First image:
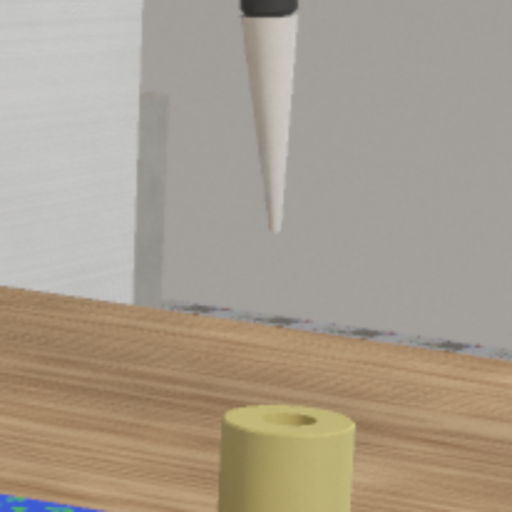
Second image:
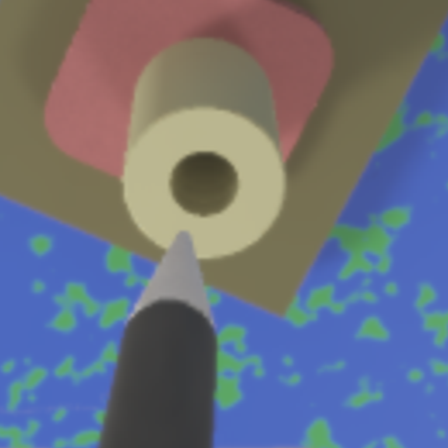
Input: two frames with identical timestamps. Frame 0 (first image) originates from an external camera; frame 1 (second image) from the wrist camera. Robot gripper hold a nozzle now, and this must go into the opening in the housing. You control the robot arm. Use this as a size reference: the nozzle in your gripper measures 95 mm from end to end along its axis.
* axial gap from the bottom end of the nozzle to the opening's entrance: 32 mm
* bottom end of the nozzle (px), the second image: (183, 237)
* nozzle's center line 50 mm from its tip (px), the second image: (161, 409)
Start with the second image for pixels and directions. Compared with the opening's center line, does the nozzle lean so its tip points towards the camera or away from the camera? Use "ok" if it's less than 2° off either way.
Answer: away
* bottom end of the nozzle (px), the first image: (274, 230)
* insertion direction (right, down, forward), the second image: [0.06, -0.36, 0.93]
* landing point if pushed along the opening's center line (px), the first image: (265, 423)
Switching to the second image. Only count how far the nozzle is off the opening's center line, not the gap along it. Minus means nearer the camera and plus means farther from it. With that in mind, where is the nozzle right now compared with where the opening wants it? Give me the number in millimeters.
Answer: -5 mm
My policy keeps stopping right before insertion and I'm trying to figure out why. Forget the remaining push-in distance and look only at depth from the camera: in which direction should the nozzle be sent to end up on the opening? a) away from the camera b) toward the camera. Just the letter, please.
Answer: a
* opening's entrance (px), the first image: (288, 419)
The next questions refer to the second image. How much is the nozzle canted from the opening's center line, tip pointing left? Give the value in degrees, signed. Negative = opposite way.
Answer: -2
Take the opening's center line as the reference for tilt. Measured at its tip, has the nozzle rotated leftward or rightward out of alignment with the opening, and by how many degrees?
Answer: Rightward, 2°
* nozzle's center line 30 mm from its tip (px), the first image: (269, 43)
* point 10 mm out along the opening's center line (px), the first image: (291, 361)
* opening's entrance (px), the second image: (204, 183)
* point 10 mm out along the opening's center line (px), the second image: (204, 209)
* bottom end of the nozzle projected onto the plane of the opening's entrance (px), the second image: (185, 150)
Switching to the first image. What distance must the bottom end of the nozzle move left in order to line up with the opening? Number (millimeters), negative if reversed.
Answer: -4
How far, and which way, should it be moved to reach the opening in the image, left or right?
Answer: 4 mm right
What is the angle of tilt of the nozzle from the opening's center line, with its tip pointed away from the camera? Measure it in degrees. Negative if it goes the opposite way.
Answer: +3
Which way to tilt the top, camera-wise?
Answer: Away from the camera.
